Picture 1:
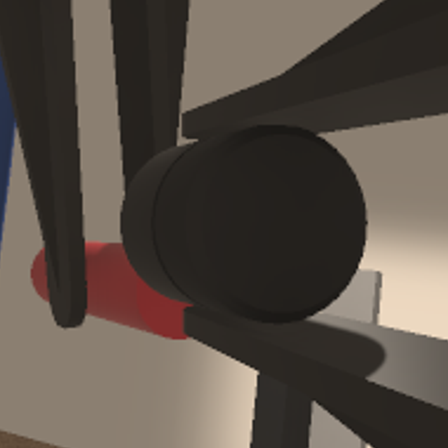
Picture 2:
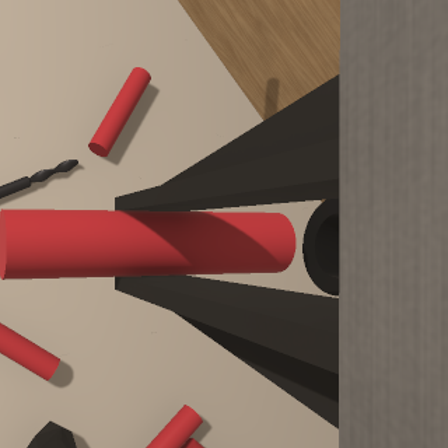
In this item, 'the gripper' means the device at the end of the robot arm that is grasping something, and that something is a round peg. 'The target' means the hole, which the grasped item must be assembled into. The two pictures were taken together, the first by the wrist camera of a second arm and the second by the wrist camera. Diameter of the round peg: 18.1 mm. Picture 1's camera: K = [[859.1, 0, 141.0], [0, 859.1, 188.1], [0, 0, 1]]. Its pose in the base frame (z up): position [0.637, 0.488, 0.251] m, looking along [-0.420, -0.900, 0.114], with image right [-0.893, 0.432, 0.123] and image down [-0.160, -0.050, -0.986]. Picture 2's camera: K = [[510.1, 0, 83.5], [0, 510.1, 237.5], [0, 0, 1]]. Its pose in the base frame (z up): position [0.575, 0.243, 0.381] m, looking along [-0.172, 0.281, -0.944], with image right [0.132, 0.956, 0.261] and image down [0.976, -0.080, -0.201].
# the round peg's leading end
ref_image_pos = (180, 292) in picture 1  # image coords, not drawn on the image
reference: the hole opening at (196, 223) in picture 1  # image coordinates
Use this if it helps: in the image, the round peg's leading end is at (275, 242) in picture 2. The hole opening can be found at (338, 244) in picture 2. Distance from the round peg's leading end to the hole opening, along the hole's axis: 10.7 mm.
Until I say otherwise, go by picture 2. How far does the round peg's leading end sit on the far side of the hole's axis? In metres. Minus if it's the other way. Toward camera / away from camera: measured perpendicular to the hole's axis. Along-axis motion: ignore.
0.0133

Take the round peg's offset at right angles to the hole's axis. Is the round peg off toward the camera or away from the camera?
away from the camera

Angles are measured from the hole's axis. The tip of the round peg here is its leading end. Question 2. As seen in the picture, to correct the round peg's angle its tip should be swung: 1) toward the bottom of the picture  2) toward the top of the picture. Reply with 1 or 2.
1

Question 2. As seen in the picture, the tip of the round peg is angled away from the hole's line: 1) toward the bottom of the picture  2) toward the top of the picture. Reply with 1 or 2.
2
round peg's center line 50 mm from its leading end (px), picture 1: (98, 278)
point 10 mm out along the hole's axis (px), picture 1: (178, 223)
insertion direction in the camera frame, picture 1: [0.29, -0.04, -0.96]
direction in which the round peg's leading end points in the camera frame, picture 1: [0.36, -0.05, -0.93]
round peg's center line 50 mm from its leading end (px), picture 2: (119, 243)
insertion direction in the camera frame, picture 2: [0.96, 0.07, 0.28]
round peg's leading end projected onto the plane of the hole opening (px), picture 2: (305, 244)
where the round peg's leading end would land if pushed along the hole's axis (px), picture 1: (200, 296)

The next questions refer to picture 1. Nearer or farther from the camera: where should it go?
nearer

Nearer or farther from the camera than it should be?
farther

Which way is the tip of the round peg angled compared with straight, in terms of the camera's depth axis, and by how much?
Away from the camera, 4°

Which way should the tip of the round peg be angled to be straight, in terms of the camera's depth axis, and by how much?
Toward the camera, 4°
